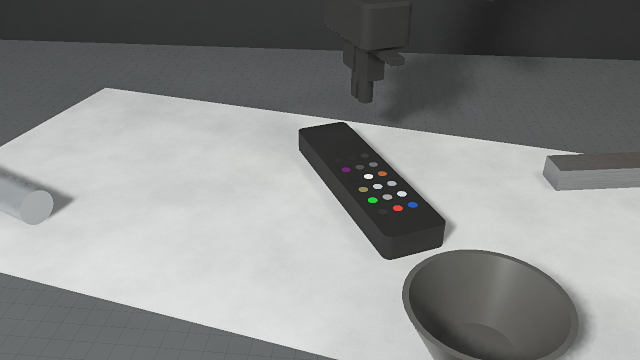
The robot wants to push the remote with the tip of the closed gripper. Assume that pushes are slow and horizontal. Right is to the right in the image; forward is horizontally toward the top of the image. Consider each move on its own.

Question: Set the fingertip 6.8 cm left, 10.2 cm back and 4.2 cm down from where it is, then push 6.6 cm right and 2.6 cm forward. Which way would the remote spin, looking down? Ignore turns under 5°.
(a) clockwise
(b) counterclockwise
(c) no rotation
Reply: c

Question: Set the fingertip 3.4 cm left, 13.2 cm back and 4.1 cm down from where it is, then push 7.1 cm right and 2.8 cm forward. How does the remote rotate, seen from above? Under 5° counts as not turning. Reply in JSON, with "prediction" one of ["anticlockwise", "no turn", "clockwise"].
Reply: {"prediction": "anticlockwise"}

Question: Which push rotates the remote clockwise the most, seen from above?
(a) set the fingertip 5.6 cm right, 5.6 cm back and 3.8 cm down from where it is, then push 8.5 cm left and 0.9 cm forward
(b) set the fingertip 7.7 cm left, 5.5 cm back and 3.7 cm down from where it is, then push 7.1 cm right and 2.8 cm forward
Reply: (b)

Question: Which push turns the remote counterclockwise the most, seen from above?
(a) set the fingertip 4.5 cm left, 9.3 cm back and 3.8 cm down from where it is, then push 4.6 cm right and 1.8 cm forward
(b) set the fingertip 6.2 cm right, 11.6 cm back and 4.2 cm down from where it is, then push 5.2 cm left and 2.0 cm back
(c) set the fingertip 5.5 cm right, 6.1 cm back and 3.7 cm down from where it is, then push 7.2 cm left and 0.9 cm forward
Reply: (c)

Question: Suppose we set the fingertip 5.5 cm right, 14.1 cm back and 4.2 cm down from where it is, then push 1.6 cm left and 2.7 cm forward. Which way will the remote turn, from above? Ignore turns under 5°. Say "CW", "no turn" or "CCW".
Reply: no turn

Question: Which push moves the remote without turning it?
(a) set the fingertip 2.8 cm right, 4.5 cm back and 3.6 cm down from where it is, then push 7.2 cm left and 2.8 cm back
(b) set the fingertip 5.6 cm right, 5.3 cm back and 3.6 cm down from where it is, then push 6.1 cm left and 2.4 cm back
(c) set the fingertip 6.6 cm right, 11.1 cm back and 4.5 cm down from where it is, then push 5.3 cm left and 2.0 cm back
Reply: (b)

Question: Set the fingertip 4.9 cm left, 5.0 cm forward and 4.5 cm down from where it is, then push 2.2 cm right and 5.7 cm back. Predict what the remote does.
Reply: It slides along with almost no turn.

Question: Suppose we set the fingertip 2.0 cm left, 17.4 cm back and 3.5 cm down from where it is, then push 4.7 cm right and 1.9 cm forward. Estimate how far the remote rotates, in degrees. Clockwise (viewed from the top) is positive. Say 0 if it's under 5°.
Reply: -14

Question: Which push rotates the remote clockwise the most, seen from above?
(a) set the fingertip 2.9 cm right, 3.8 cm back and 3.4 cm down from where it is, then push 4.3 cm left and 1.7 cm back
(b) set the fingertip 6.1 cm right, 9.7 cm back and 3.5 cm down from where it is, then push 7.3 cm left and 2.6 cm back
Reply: (b)
